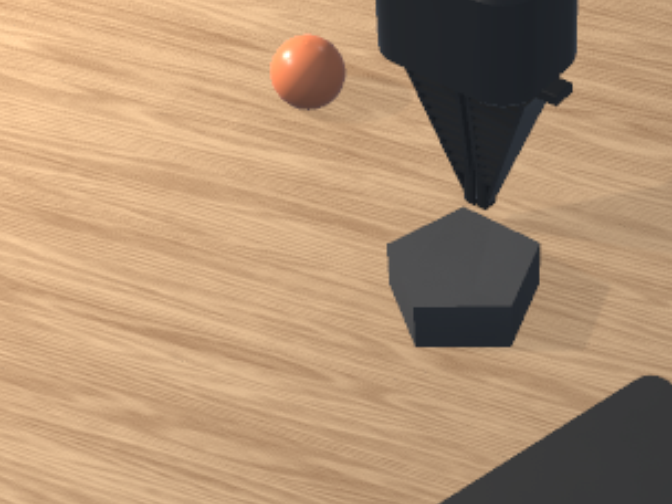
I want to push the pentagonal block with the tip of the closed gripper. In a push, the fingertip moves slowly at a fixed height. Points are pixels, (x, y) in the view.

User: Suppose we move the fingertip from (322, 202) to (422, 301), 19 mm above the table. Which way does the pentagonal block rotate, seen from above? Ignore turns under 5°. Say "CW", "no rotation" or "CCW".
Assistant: CCW
